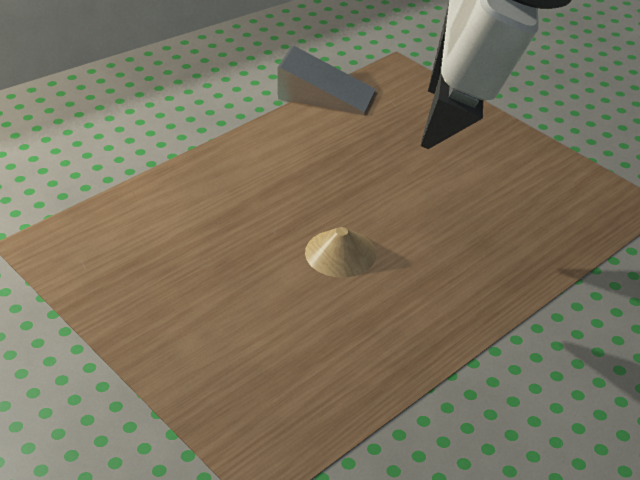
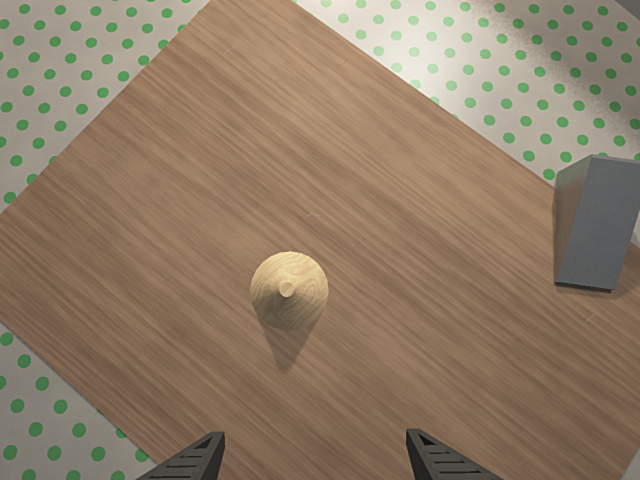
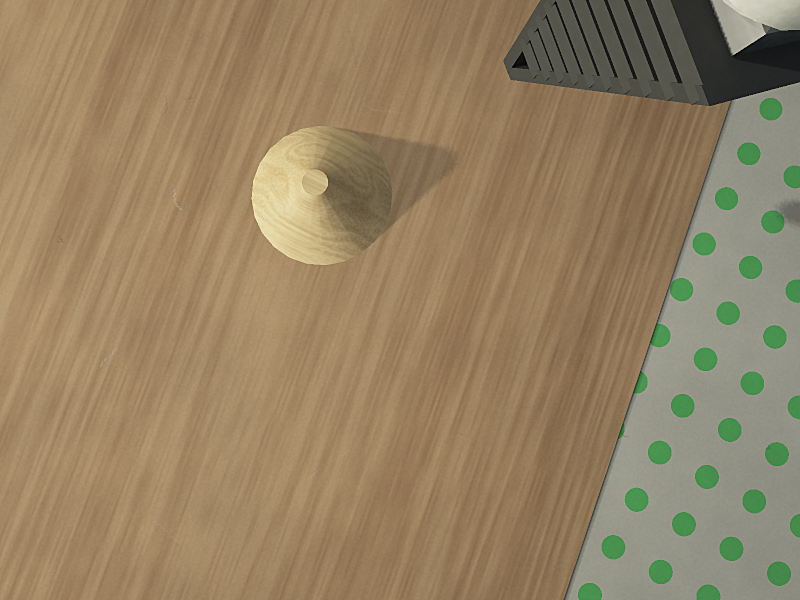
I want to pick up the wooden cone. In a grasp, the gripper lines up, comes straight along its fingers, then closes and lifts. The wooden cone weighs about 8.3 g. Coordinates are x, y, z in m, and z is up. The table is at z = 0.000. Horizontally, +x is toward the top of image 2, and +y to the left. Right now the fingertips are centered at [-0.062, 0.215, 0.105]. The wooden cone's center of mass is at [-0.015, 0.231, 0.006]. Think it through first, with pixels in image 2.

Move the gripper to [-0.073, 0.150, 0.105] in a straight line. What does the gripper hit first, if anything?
Path of the gripper's tip: [315, 437] to [531, 476]
Height above the table: 0.105 m to 0.105 m
Nothing is in the way.
Answer: Nothing
